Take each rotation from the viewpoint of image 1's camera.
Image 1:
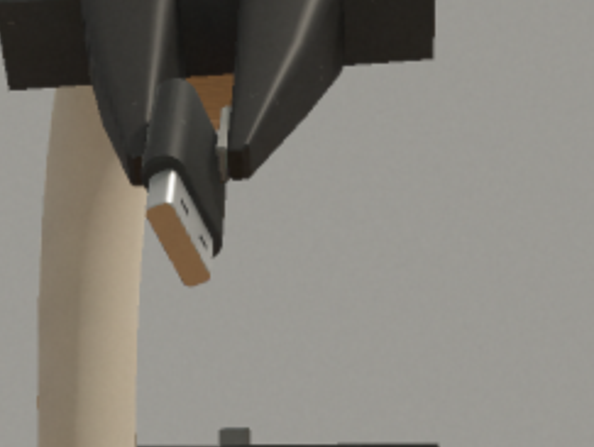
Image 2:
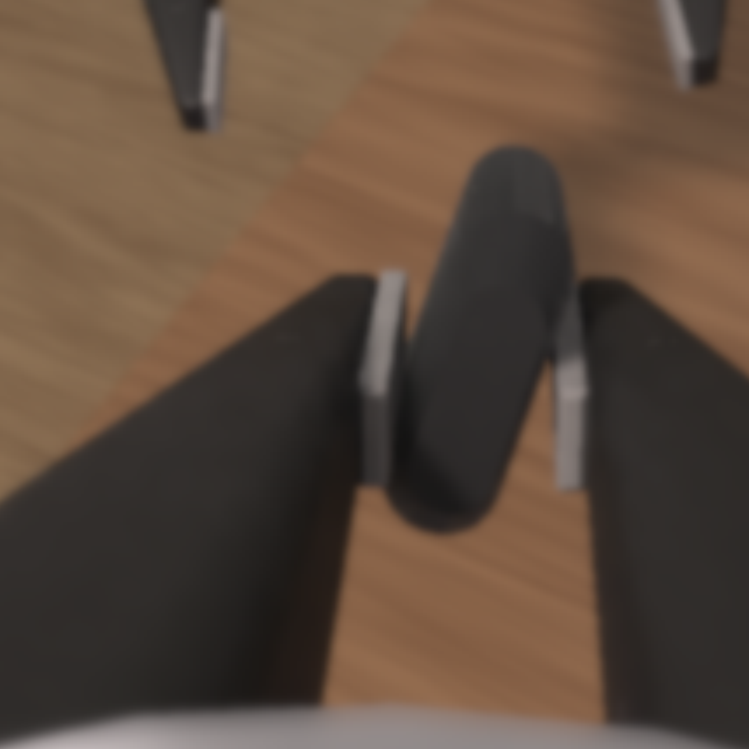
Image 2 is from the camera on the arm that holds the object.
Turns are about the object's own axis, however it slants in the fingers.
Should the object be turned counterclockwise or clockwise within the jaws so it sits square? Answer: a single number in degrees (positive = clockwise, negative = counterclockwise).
19
